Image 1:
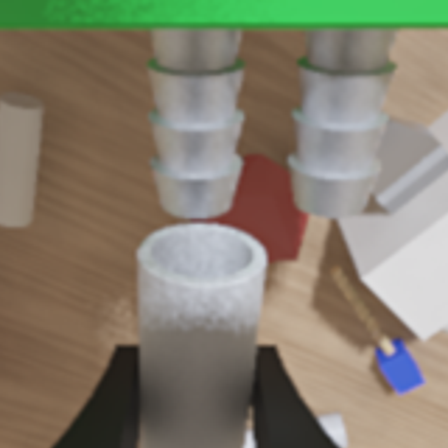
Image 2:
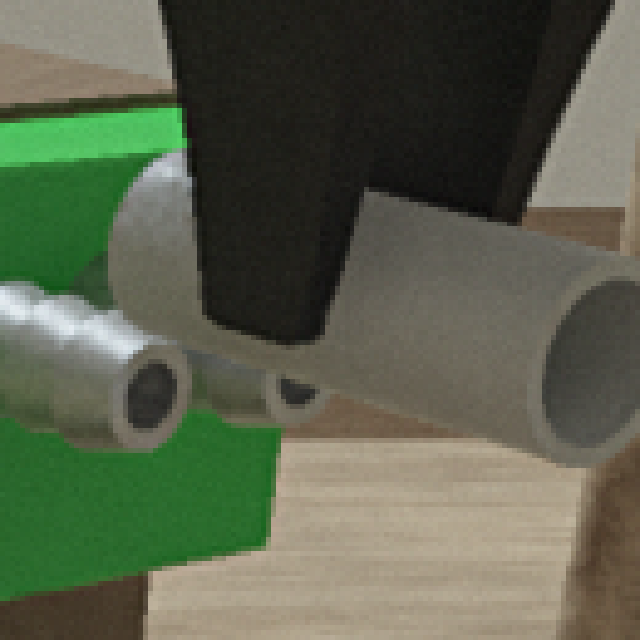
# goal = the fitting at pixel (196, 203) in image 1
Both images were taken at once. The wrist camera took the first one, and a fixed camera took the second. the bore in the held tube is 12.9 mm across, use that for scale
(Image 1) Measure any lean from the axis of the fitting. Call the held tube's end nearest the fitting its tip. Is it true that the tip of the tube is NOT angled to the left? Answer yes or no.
yes
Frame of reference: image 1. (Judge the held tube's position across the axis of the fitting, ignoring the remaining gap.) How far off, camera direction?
13.4 mm too close to the camera.
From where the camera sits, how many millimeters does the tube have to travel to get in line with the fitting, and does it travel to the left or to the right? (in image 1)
0.8 mm, to the left
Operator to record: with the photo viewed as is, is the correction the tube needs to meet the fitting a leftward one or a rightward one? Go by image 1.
Leftward
